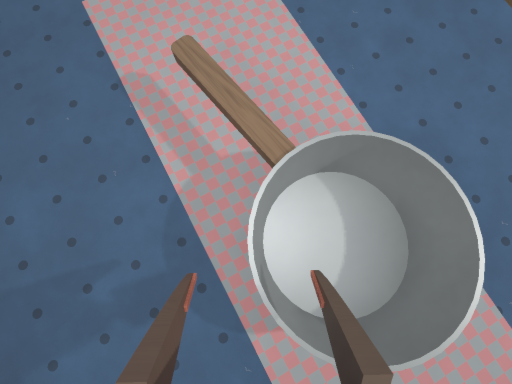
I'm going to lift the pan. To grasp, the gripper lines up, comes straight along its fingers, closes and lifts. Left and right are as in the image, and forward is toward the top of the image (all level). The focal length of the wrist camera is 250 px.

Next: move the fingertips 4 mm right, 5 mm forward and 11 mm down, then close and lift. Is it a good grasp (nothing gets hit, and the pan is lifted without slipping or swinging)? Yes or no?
No

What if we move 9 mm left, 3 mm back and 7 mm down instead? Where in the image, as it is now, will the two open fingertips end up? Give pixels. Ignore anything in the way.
(185, 278) and (295, 275)

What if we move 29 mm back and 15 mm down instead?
(199, 315) and (307, 312)

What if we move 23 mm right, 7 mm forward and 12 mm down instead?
(231, 263) and (337, 261)

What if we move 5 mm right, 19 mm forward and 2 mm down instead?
(205, 245) and (315, 243)

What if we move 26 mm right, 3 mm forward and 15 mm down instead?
(237, 268) and (341, 265)

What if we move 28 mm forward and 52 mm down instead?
(210, 236) and (296, 234)

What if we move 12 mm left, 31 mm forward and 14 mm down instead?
(186, 230) and (288, 228)

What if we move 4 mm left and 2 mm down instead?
(191, 274) and (303, 272)
